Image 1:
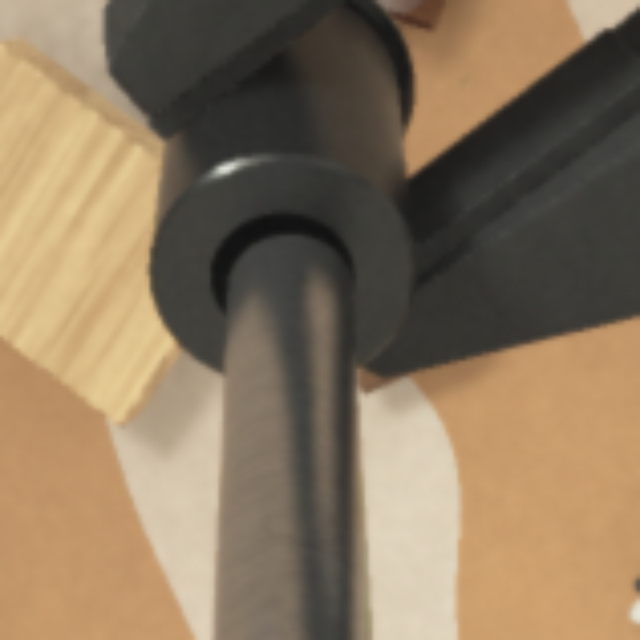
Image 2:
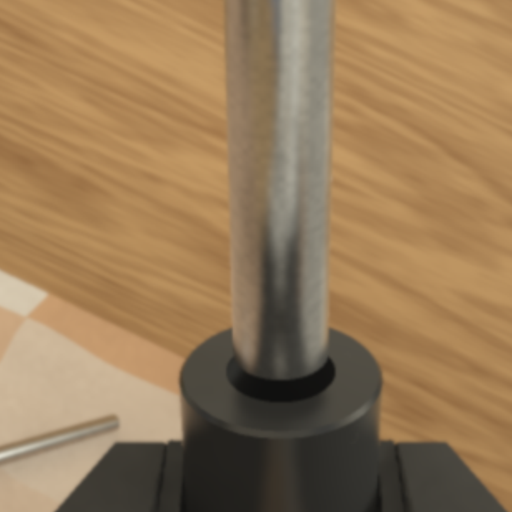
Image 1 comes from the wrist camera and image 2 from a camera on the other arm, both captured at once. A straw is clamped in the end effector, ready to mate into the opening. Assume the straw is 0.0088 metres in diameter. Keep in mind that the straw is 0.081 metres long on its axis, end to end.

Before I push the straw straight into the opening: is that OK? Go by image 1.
Yes. It's lined up and straight, so push it straight in.

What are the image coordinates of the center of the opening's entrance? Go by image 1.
(282, 277)

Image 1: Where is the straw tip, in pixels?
(290, 289)

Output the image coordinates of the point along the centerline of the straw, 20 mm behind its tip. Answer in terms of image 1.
(291, 449)

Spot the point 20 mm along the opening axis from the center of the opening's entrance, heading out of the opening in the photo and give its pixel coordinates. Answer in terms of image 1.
(281, 433)

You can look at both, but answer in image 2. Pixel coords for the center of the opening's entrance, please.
(280, 369)

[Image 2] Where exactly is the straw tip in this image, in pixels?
(280, 352)

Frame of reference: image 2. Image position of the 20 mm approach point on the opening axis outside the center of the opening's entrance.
(280, 171)

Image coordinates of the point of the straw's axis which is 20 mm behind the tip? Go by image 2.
(280, 147)

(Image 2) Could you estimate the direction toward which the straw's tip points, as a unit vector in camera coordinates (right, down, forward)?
[0.00, 0.92, 0.40]

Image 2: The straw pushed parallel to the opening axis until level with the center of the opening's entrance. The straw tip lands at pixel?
(280, 373)

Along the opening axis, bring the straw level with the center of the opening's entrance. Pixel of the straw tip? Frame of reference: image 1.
(290, 273)
